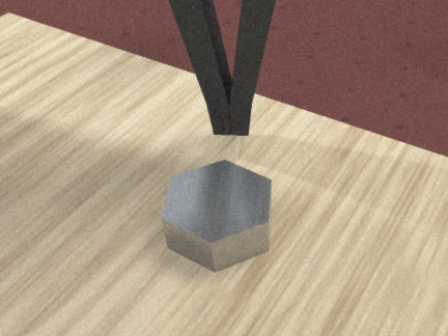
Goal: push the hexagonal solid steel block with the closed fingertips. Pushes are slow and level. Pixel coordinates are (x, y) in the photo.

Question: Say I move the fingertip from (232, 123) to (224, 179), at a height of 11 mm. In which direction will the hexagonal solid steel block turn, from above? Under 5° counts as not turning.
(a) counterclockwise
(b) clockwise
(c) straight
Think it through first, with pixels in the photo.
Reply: In the photo, it goes mostly down.
The center of mass is at (220, 213).
The push's line passes through the center of mass.
Pushing down, through the center of mass, slides it with almost no turn.
Answer: c
